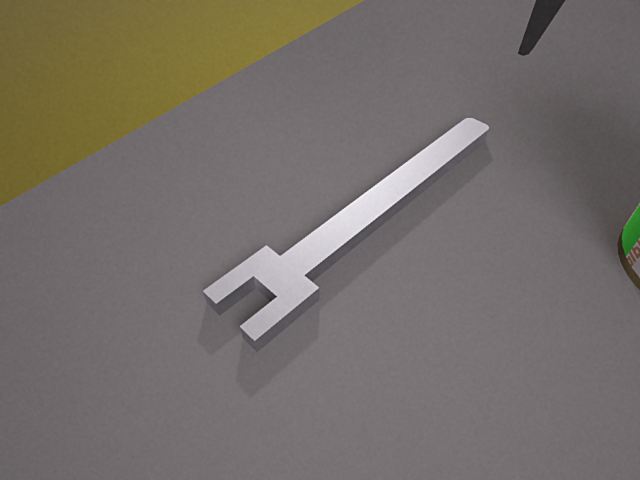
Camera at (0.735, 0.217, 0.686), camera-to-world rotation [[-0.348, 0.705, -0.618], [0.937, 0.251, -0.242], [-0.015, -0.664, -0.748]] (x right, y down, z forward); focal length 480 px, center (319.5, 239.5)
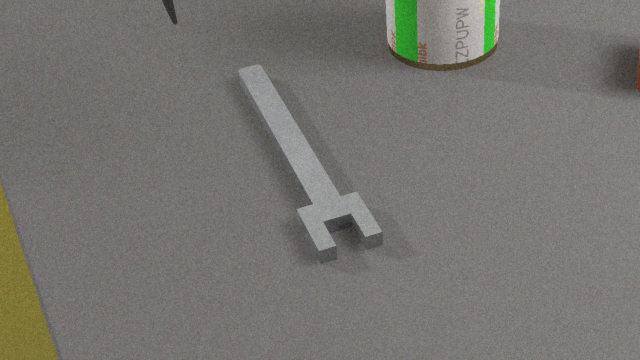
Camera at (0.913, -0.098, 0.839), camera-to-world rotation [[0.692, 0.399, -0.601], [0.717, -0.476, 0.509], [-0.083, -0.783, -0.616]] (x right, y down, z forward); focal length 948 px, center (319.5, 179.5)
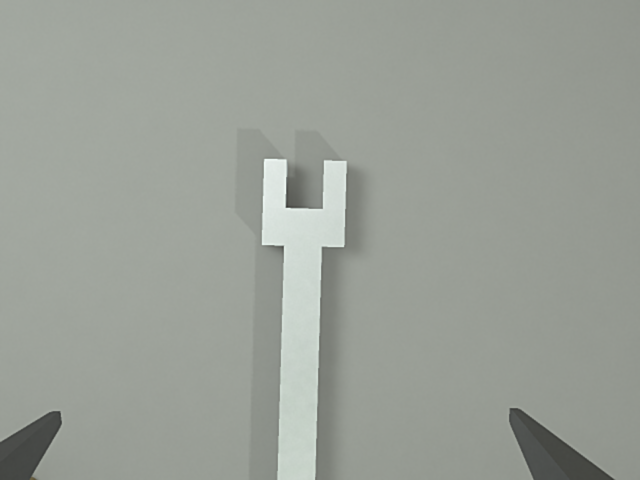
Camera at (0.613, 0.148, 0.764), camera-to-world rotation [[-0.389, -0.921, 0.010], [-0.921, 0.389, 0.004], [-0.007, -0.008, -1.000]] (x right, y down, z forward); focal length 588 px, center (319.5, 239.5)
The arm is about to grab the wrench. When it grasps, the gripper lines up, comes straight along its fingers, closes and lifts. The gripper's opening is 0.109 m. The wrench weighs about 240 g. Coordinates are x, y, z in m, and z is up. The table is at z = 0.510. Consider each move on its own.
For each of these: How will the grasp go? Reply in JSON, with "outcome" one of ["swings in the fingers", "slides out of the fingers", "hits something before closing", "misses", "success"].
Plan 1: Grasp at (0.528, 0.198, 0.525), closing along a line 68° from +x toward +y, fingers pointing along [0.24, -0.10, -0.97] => {"outcome": "misses"}
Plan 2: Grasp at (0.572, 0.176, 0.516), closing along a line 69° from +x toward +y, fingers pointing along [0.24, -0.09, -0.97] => {"outcome": "success"}
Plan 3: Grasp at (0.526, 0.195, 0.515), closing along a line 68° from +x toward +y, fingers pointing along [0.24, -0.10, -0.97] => {"outcome": "success"}
